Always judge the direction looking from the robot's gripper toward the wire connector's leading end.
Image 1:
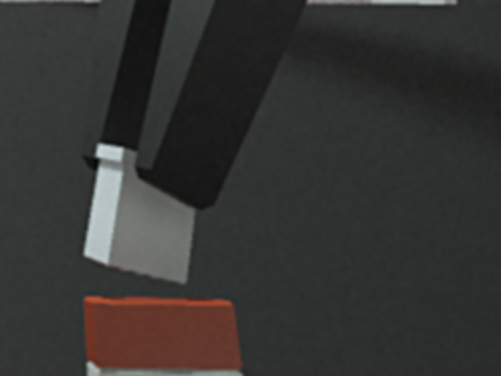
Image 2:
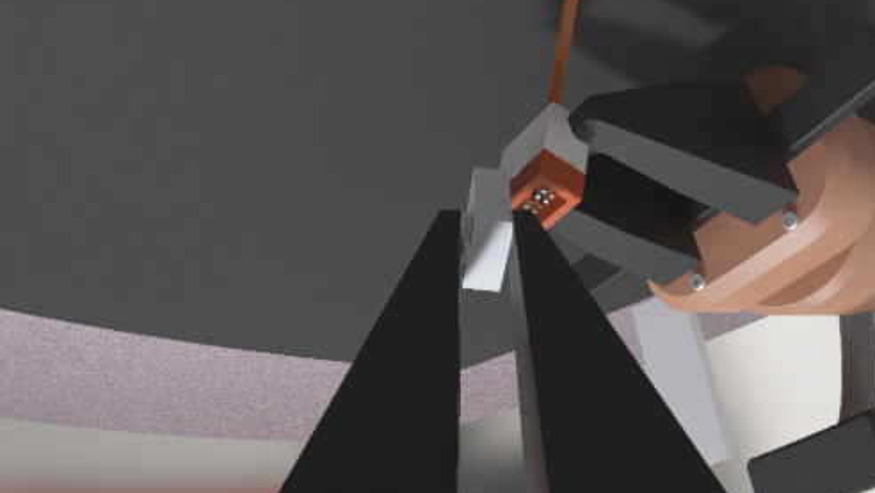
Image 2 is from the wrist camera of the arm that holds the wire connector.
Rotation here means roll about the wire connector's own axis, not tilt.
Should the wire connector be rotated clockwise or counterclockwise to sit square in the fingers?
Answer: counterclockwise
